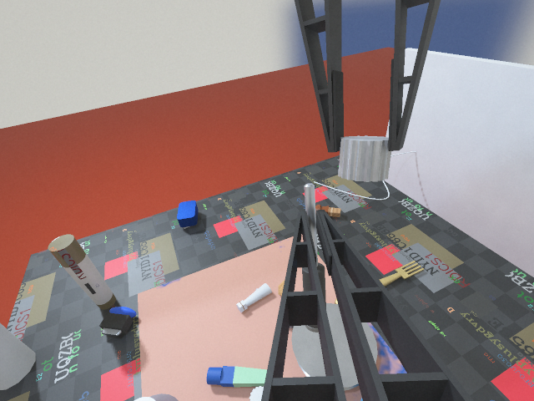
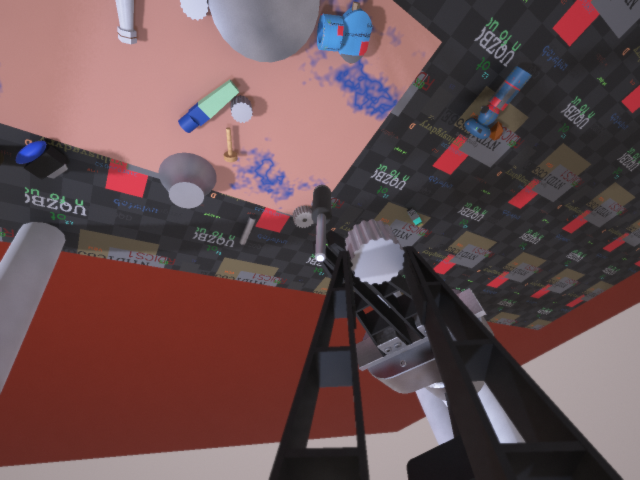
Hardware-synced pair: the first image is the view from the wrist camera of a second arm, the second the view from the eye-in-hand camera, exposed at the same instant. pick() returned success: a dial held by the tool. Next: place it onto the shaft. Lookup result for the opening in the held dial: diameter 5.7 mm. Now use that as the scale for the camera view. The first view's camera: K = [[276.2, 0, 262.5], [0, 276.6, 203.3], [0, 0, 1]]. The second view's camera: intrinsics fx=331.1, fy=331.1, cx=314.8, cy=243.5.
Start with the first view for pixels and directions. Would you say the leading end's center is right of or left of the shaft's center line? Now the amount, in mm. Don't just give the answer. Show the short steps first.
Leading end at (362, 176), shaft at (309, 184)
Gap along the axis ≈ 2.9 mm
Pushed straight on, it lands at (362, 181)
Its miss has a component of 53.2 px right
Scale that way ≈ 2.03 px/mm
Offset = 53.2 / 2.03 = 26.2 mm
Answer: 26.2 mm right

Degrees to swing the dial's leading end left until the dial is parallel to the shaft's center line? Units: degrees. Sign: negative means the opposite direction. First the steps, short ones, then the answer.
Leading end at (362, 176)
10 mm back along its center line: (364, 155)
If it were straight, that would be at (362, 155)
The difference has a component of 1.8 px right
At about 2.19 px/mm, that's 1.8 / 2.19 = 0.8 mm
Its rear end leans asin(0.8 / 10) = 5° that way, so its leading end points left
Answer: -5
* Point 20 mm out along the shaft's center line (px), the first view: (307, 145)
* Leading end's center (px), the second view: (369, 241)
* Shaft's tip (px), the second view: (320, 258)
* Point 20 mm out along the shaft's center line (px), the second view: (319, 282)
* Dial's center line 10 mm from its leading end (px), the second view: (374, 252)
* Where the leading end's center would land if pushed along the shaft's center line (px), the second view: (368, 238)
